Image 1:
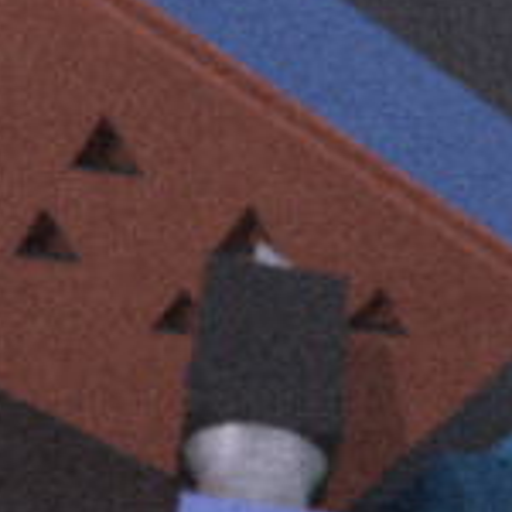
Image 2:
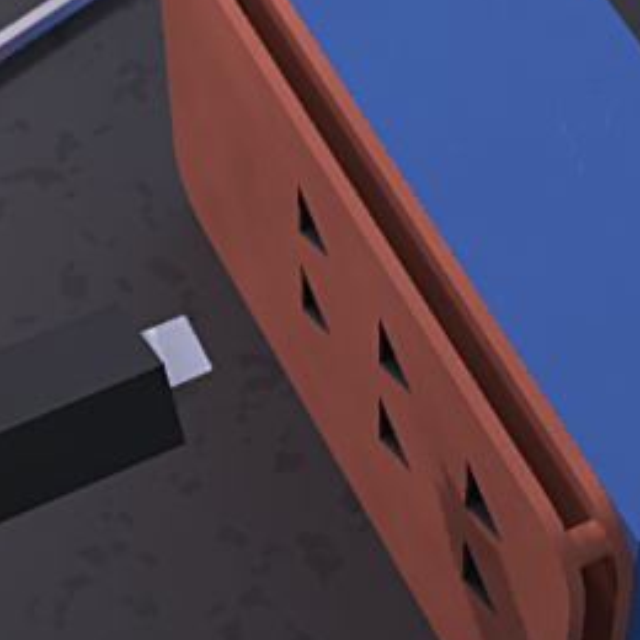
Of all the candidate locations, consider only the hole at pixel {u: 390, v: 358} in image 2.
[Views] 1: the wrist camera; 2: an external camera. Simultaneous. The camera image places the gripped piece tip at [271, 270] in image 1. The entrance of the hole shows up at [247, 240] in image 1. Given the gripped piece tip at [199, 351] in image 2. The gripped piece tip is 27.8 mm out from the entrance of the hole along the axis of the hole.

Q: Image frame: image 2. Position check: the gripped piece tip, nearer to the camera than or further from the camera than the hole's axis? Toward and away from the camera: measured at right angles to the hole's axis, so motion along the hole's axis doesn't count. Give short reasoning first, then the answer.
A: Image 2: leading end at [199, 351], hole at [390, 358]
Image 1: leading end at [271, 270], hole at [247, 240]
Let g be the gap along the axis, d the offset away from image 2's camera, and s the offset downward in image 2
s ≈ -11.4 mm
In image 2 it looks 24.1 mm out along the axis: 0.97 g + 0.25 d = 24.1
In image 1 it looks 3.8 mm across the axis (right is positive): -0.87 d + 0.5 s = 3.8
Solving: g = 27.7 mm, d = -10.9 mm
Final answer: Nearer
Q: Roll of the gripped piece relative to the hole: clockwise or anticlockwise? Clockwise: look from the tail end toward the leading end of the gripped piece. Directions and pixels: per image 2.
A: Anticlockwise
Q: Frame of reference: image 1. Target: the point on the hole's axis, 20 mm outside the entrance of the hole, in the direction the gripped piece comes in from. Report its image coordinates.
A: [240, 317]
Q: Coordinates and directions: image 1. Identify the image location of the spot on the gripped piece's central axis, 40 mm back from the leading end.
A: [255, 470]
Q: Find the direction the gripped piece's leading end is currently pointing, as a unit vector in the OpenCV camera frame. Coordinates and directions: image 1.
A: [0.05, -0.77, 0.64]
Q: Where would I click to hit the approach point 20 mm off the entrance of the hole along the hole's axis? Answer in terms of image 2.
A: [265, 411]
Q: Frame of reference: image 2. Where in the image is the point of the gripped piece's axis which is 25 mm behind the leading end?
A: [31, 421]
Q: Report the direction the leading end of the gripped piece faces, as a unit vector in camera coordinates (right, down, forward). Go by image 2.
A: [0.89, -0.34, 0.30]
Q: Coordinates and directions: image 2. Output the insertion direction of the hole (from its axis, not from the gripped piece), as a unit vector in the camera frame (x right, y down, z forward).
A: [0.89, -0.34, 0.30]
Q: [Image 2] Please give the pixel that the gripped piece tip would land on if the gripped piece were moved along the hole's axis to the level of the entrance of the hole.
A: [377, 277]
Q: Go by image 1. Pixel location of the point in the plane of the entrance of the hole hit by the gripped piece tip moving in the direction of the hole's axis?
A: [280, 161]
